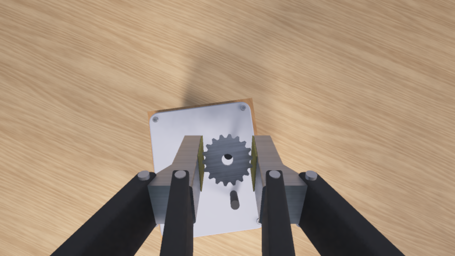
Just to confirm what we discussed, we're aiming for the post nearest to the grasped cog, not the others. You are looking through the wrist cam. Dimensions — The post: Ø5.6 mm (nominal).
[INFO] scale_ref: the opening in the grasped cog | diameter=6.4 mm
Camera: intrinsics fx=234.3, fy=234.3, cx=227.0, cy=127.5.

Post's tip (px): (228,155)
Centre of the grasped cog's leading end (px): (227,159)
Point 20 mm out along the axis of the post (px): (228,156)
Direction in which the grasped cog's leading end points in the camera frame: [0.00, 0.09, 1.00]
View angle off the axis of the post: 2°
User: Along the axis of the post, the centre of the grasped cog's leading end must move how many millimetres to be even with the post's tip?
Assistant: Unclear from nearly end-on: roughly 2 to 17 mm. A side view would help.
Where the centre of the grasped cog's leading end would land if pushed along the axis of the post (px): (227,158)
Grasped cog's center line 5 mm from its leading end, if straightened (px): (227,159)
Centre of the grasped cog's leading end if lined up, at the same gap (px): (228,155)
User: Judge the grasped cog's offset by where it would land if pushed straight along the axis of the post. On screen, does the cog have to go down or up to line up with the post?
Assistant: Up
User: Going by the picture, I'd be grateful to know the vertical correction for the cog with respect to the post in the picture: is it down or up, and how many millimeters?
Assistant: Up, 2 mm
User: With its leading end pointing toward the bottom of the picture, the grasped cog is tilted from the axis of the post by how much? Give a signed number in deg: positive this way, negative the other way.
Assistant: 0
